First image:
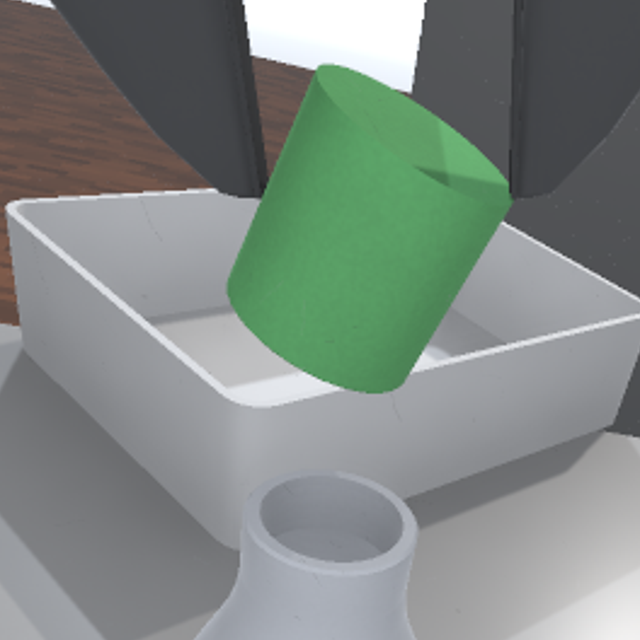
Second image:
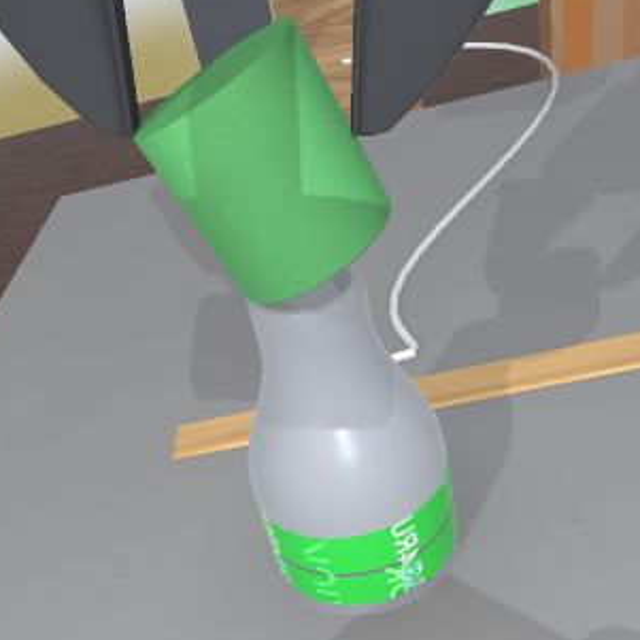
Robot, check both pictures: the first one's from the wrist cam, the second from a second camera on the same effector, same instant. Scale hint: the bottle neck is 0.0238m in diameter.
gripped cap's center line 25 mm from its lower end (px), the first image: (403, 166)
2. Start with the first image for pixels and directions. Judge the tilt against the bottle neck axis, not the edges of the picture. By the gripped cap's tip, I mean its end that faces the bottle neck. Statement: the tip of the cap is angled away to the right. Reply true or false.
false
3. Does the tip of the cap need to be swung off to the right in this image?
Yes.
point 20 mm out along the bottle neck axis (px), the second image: (279, 184)
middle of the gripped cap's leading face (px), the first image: (320, 329)
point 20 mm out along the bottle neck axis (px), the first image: (351, 385)
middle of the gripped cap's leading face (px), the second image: (317, 249)
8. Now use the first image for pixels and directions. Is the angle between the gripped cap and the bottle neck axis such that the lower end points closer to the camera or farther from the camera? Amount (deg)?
farther, 1.4°
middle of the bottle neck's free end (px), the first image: (332, 516)
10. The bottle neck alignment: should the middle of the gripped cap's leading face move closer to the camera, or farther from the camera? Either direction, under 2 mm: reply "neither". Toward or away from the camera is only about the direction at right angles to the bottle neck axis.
closer
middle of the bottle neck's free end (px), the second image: (304, 285)
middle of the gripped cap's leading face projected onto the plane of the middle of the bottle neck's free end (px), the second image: (336, 335)
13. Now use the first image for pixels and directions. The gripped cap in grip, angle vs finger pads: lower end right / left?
left
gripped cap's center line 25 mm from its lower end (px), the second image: (227, 105)
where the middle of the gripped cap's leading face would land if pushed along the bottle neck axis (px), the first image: (309, 427)
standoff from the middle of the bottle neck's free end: 16 mm
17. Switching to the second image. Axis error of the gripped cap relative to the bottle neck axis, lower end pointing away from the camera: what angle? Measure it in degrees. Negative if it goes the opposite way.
-2.3
